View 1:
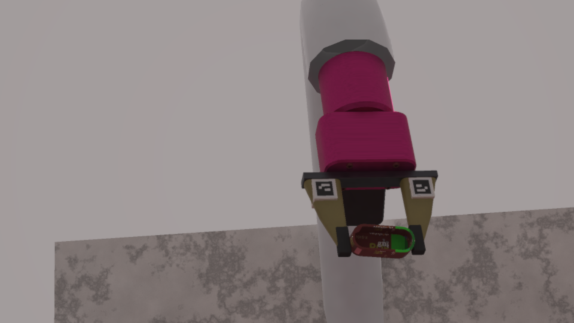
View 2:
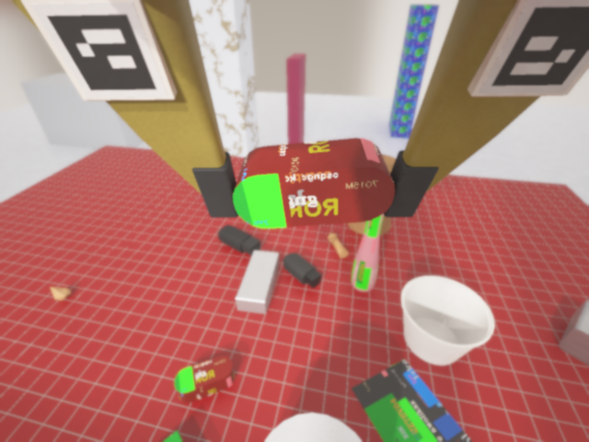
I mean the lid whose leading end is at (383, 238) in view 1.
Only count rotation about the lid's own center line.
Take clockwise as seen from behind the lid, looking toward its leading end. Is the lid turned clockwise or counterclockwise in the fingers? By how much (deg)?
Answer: Counterclockwise, 6 degrees
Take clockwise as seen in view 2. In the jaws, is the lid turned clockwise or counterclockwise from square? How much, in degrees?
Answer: Counterclockwise, 6 degrees
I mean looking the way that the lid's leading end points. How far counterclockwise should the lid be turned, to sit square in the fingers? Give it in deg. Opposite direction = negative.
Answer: -6
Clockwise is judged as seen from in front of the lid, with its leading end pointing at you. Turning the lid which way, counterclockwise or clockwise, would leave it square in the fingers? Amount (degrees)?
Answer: Counterclockwise, 6 degrees
